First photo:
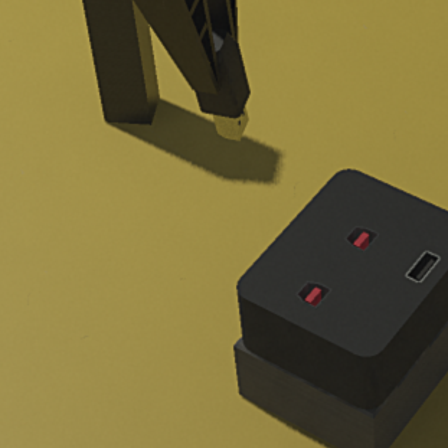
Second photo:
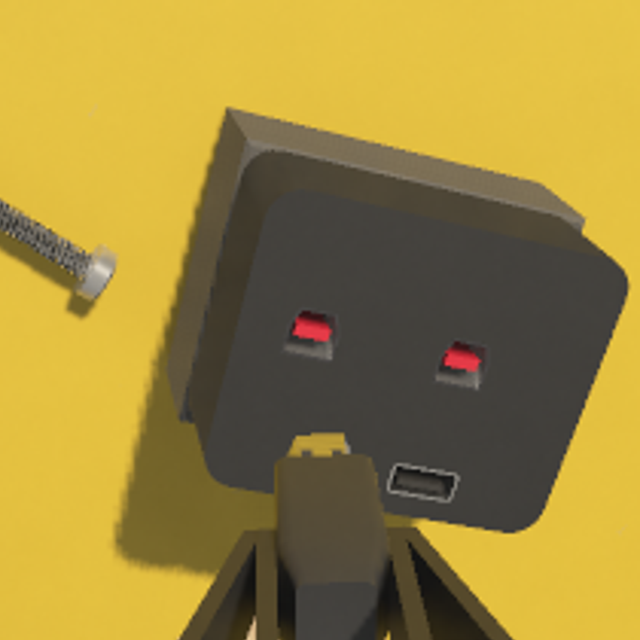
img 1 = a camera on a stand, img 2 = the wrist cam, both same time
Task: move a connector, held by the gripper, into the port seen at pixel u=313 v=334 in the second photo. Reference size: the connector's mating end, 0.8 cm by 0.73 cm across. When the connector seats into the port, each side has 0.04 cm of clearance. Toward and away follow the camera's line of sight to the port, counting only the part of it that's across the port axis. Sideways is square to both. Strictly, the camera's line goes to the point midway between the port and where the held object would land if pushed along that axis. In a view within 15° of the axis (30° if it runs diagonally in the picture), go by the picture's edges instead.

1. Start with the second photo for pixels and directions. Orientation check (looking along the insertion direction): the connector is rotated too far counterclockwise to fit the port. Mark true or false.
True

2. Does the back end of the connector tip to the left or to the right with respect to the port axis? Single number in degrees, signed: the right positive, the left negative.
-6.7

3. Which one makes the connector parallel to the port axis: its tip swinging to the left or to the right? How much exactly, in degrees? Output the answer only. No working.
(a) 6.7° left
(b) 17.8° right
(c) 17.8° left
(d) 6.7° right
a

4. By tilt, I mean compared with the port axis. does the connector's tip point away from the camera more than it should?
yes

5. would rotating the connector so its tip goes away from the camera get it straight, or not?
no

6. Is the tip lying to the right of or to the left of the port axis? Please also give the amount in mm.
Left, 7.1 mm

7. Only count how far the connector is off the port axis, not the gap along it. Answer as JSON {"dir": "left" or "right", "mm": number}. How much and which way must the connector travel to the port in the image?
{"dir": "right", "mm": 7.1}

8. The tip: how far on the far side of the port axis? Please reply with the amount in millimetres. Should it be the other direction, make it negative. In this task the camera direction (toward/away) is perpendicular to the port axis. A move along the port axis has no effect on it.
-20.7

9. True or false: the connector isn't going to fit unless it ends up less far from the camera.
False
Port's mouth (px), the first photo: (312, 293)
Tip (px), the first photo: (232, 128)
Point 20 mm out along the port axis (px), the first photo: (310, 253)
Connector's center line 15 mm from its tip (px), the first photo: (223, 95)
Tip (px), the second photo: (319, 462)
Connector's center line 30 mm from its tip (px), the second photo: (331, 579)
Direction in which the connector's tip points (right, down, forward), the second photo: [-0.01, -0.49, 0.87]
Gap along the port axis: 85.3 mm
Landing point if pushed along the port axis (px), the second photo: (227, 251)
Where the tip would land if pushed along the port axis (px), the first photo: (252, 316)
